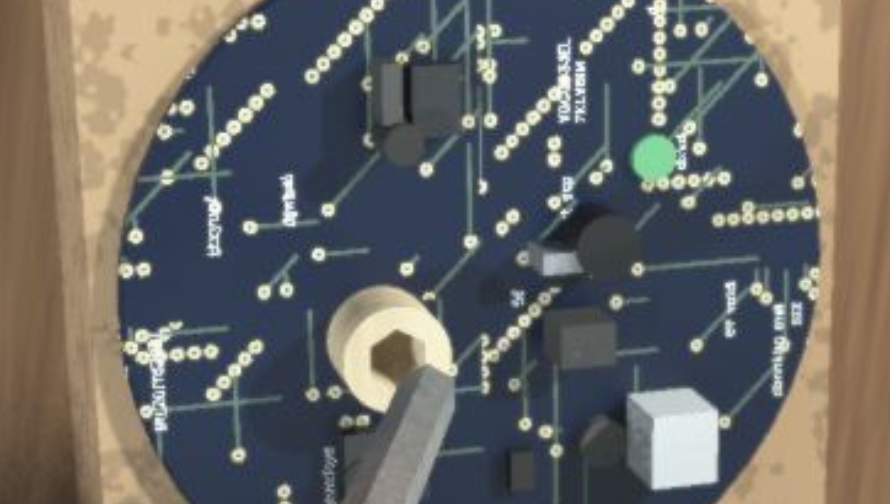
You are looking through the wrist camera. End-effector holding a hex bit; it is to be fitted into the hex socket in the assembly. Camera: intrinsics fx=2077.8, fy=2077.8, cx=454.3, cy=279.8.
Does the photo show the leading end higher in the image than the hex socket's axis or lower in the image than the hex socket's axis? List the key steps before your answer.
Leading end at (428, 391), hex socket at (397, 360)
Gap along the axis ≈ 13.3 mm
Pushed straight in, it lands at (397, 353)
Its miss has a component of 6.5 px toward the top of the picture
Scale that way ≈ 8.88 px/mm
Offset = 6.5 / 8.88 = 0.7 mm
Answer: higher
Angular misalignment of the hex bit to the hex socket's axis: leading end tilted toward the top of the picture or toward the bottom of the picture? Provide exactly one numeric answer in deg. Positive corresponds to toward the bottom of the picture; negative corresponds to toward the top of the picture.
-1
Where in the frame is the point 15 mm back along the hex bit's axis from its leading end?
(406, 443)
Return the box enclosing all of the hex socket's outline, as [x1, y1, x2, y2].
[369, 330, 425, 389]
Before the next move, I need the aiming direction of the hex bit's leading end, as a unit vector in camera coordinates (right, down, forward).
[0.13, -0.28, 0.95]
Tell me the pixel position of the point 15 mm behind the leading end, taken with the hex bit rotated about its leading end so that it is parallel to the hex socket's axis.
(468, 439)
